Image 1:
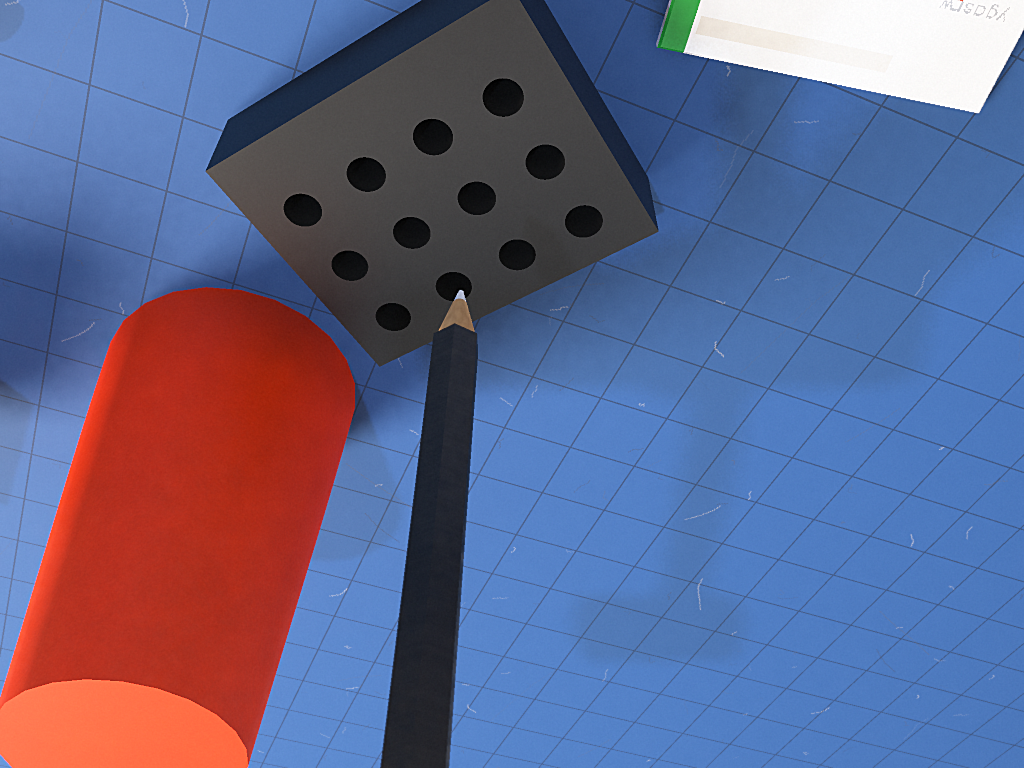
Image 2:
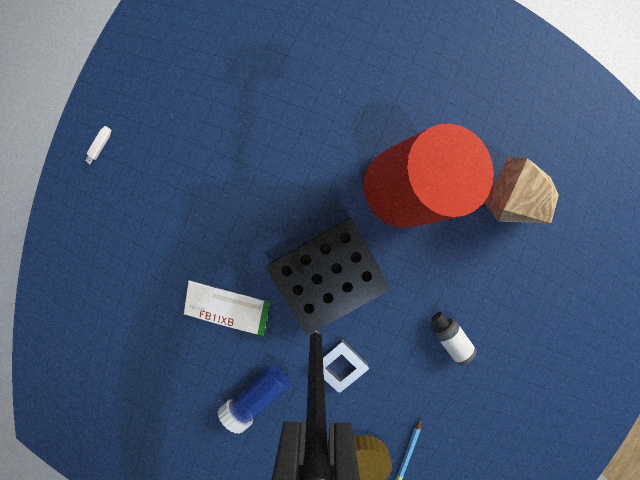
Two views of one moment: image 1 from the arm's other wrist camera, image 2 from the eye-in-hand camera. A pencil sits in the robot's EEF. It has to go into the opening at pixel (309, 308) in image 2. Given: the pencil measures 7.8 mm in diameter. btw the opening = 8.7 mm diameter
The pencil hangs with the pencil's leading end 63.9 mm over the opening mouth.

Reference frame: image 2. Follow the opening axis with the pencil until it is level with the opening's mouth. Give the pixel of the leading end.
[317, 304]
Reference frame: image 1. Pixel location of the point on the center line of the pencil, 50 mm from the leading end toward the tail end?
[439, 519]
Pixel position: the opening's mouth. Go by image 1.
[503, 97]
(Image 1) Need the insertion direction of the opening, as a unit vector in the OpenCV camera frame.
[0.00, -0.65, 0.76]
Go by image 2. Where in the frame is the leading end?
[315, 330]
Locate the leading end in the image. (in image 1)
[460, 292]
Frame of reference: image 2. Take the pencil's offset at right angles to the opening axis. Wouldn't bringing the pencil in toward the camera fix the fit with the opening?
No
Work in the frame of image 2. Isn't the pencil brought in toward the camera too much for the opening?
Yes
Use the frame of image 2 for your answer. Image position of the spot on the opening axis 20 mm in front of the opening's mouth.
[307, 315]
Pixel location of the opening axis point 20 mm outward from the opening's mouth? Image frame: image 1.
[502, 143]
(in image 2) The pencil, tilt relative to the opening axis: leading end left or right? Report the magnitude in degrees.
Left, 1 degree
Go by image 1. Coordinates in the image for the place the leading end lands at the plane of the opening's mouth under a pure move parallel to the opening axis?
[471, 113]
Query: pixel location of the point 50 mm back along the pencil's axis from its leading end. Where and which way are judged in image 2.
[315, 364]
